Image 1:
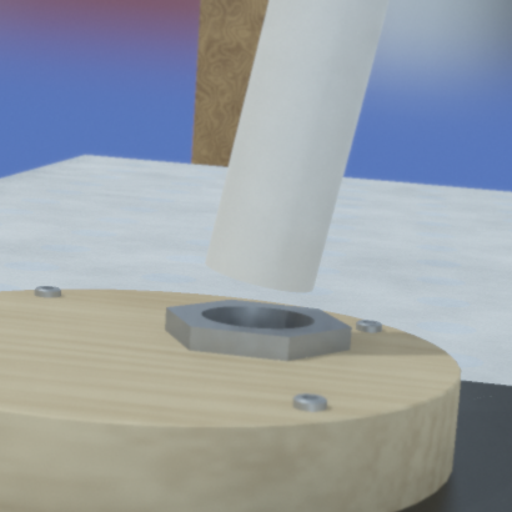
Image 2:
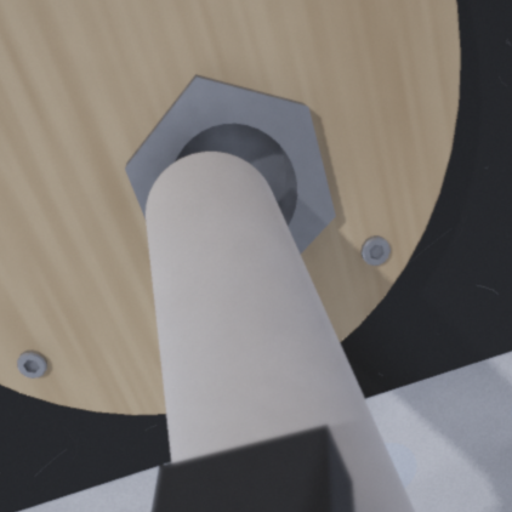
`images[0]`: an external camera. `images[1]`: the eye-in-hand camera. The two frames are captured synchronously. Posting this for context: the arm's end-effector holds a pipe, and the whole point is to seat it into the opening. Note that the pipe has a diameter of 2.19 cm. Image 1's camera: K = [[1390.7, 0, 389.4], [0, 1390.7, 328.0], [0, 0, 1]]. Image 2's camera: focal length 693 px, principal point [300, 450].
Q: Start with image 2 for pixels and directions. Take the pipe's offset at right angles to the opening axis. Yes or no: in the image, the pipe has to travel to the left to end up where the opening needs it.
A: No
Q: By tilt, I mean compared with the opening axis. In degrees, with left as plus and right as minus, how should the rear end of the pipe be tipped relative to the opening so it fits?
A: +3°
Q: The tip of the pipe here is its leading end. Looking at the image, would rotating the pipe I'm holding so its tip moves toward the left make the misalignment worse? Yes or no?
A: Yes
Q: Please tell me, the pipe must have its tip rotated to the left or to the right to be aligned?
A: To the right.
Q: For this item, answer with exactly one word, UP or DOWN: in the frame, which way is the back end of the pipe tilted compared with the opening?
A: DOWN
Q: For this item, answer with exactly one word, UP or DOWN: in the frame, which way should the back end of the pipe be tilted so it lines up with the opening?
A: UP
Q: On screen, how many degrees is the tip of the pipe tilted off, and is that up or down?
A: 10°, up
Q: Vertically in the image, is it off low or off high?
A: Low
